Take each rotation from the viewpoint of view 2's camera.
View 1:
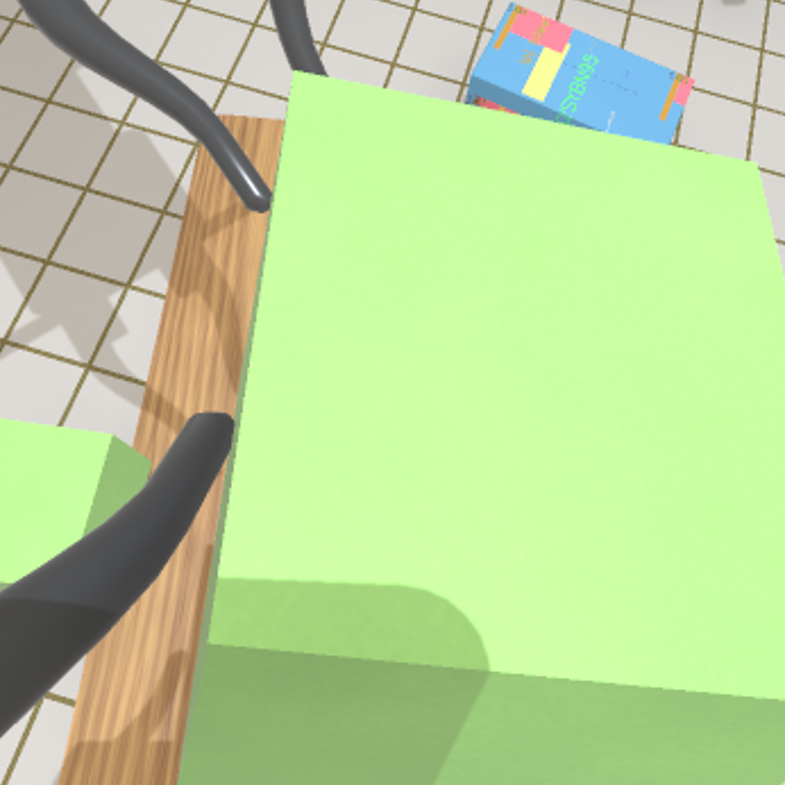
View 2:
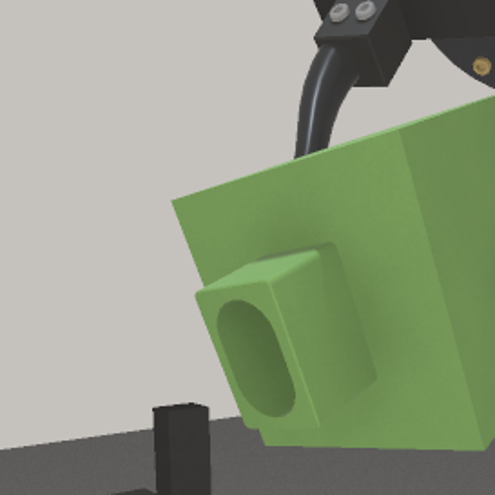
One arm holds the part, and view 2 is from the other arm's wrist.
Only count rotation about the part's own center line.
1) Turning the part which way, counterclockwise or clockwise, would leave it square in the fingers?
clockwise
